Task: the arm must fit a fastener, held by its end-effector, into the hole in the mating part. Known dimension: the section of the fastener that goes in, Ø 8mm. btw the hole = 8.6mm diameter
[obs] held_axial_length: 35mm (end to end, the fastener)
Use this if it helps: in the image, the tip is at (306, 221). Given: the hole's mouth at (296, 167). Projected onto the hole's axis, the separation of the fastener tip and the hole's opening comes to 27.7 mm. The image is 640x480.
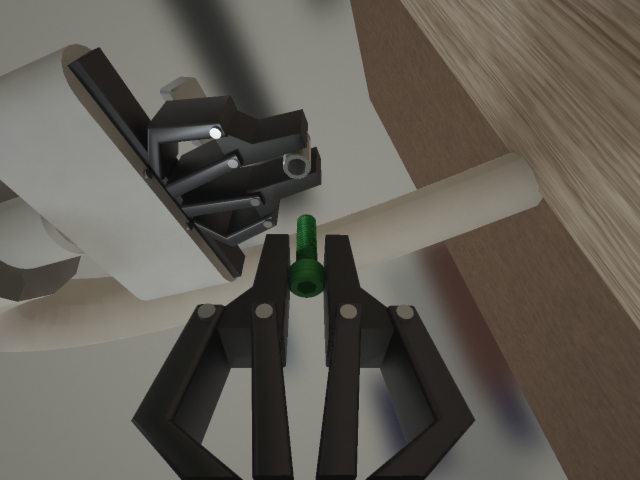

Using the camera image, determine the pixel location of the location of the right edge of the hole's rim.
(306, 167)
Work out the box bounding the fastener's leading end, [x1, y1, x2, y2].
[297, 213, 315, 228]
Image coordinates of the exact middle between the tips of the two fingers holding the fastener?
(307, 257)
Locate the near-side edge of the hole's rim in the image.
(297, 158)
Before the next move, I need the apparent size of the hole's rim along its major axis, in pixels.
19
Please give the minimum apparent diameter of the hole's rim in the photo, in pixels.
16
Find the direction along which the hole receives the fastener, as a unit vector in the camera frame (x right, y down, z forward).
[-0.02, -0.70, 0.72]
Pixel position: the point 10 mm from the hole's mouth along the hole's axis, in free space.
(296, 179)
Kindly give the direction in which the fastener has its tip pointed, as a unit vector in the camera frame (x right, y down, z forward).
[-0.02, -0.68, 0.73]
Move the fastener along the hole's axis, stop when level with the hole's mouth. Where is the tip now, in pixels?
(306, 182)
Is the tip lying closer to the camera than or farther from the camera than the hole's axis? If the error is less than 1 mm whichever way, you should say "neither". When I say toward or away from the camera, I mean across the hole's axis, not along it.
Farther
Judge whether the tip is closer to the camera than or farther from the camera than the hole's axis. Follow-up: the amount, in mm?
8 mm farther
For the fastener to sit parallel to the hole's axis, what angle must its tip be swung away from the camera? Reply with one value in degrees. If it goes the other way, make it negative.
-1
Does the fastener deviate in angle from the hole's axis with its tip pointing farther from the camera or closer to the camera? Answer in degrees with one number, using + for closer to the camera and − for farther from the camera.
-1
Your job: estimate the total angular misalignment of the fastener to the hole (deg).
1
